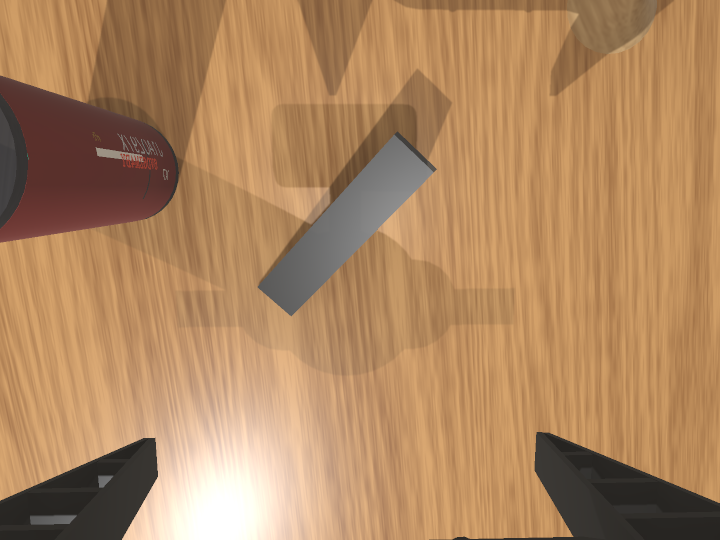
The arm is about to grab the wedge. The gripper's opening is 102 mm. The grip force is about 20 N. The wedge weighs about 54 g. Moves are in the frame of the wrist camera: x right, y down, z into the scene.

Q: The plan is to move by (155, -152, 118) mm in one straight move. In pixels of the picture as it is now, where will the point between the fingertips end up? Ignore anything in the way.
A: (663, 65)

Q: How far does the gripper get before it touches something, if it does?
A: All the way
